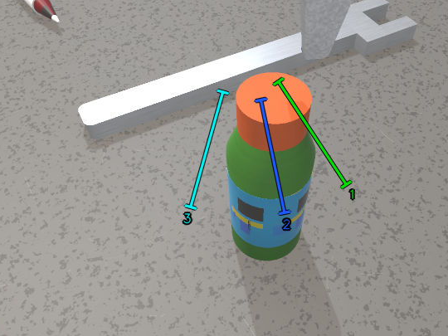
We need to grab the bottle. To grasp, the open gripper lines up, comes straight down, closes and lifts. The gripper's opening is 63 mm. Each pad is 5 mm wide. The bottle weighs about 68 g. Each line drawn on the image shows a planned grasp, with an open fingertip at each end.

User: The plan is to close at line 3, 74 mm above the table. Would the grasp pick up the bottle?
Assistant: No
